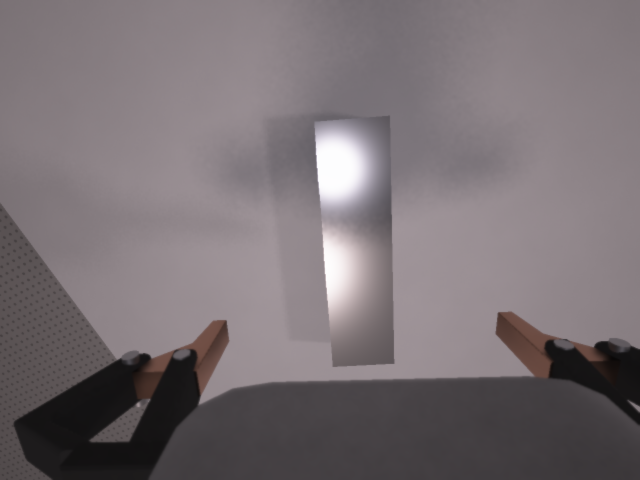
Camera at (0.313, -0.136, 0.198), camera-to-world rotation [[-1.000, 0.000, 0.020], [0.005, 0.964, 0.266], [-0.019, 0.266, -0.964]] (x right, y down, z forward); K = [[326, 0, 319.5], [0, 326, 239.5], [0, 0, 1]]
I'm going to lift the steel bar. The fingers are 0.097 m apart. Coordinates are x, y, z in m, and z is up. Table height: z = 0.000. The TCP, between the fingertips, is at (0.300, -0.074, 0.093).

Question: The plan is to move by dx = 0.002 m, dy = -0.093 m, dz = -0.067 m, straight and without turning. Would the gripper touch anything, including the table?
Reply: No.

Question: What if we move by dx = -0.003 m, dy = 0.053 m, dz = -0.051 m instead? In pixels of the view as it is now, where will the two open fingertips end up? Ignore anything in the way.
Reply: (266, 366) and (442, 362)

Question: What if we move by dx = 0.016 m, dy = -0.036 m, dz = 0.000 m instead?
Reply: (173, 236) and (463, 225)

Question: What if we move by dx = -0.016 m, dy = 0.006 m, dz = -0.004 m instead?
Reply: (274, 338) and (532, 331)

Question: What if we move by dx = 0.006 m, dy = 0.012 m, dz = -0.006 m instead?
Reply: (220, 350) and (470, 344)

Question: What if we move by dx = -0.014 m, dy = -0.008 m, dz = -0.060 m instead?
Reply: (284, 258) and (467, 252)

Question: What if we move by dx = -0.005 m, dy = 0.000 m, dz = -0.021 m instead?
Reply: (254, 304) and (483, 297)

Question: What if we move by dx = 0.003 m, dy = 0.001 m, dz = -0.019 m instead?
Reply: (234, 308) and (467, 301)
